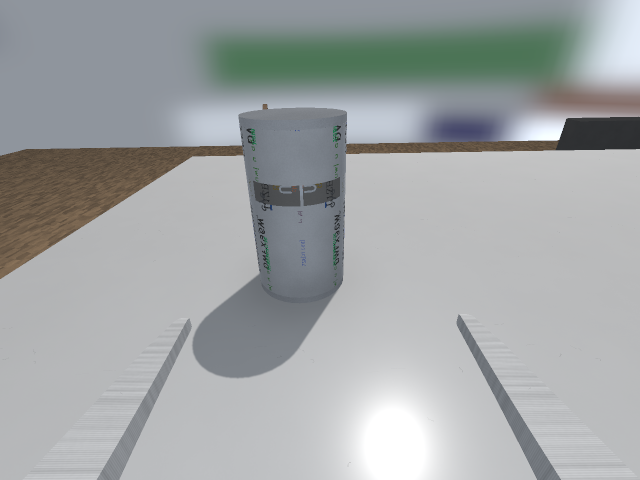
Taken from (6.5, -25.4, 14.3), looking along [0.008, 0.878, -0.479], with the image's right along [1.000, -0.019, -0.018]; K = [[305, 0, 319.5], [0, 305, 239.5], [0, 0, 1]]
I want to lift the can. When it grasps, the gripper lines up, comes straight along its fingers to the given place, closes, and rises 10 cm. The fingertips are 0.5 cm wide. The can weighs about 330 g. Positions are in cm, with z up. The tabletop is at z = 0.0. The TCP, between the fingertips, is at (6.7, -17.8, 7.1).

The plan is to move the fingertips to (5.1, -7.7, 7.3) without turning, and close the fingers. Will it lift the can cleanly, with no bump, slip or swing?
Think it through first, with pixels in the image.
Open fingertips: (221, 203) and (365, 201)
Their height above the table: 7.3 cm
Way in: clear.
The fingers overlap it by 0.8 cm from their tips.
They only catch its edge, so the first finger pushes it aside.
Answer: No
